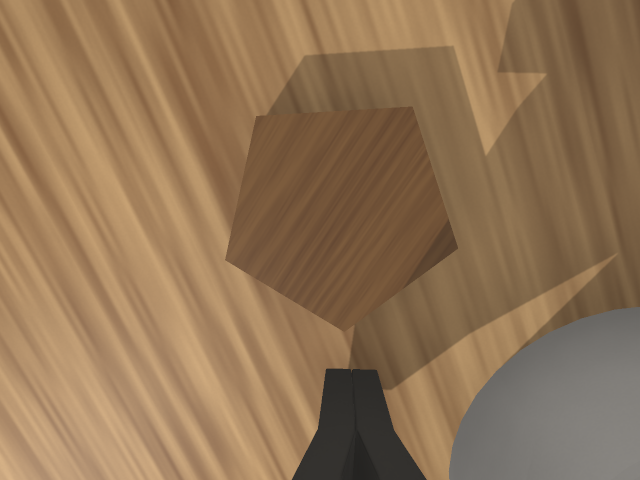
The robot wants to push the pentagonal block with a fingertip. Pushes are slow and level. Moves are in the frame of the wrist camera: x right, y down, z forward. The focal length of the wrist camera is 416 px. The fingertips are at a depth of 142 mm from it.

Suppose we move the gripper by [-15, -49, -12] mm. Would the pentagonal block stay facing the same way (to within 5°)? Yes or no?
No
